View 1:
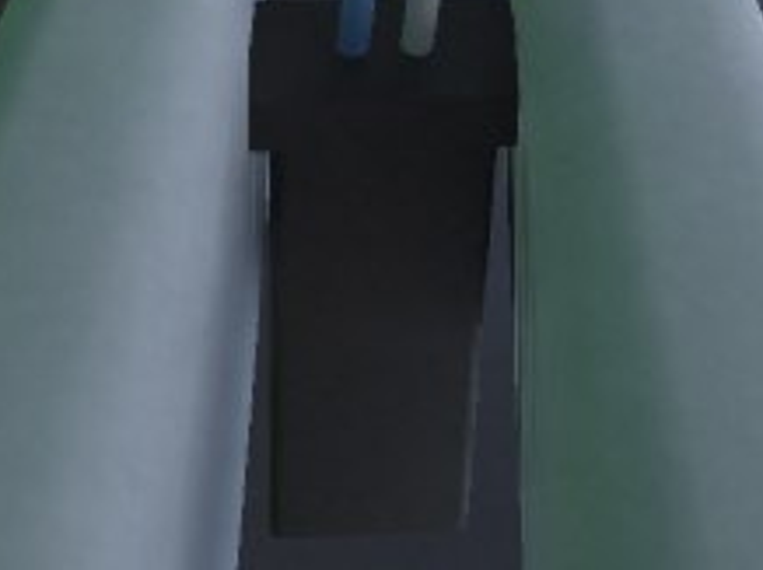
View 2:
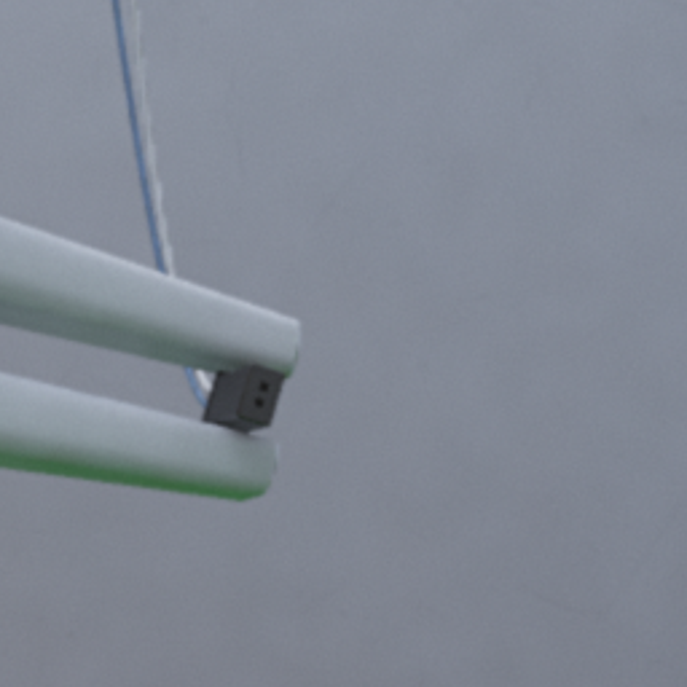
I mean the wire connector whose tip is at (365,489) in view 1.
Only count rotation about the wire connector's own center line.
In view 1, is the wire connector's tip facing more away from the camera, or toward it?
Away

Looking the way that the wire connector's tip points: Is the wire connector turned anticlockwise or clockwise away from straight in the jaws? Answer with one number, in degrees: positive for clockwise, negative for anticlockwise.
-5
